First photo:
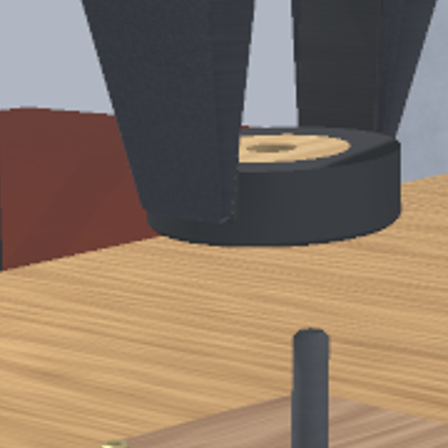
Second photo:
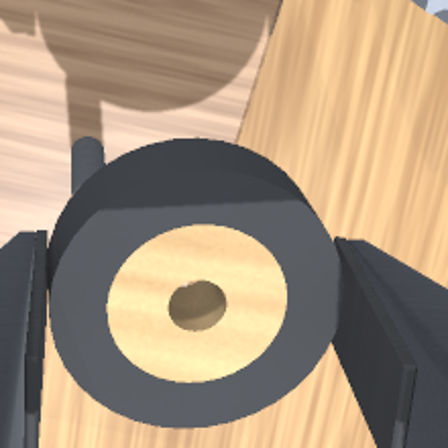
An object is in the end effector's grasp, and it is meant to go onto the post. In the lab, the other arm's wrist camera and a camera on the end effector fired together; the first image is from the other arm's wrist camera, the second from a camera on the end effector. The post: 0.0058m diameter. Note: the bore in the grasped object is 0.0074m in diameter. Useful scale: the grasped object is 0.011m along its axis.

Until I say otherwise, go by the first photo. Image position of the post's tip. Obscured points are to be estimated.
[310, 330]
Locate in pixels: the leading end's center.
[273, 220]
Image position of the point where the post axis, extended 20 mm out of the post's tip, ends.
[312, 203]
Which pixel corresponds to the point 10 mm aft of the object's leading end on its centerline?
[271, 153]
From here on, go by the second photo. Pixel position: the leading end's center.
[182, 262]
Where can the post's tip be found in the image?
[90, 202]
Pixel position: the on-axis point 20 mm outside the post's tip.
[94, 267]
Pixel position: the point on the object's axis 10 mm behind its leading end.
[196, 302]
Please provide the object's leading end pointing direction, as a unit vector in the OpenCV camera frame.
[-0.06, -0.33, 0.94]
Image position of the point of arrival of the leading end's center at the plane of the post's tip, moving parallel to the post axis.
[168, 200]
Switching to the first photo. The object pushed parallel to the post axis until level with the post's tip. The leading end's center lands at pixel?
[273, 346]
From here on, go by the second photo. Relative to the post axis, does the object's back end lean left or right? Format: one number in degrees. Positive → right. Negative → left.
3
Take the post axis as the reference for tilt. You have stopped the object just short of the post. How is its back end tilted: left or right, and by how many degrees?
Right, 3°
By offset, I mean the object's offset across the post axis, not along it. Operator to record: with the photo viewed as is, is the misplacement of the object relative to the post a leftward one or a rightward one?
Rightward
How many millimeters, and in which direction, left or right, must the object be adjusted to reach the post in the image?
11.9 mm, left
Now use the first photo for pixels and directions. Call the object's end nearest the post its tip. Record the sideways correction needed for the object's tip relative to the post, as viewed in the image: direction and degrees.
Left, 2°
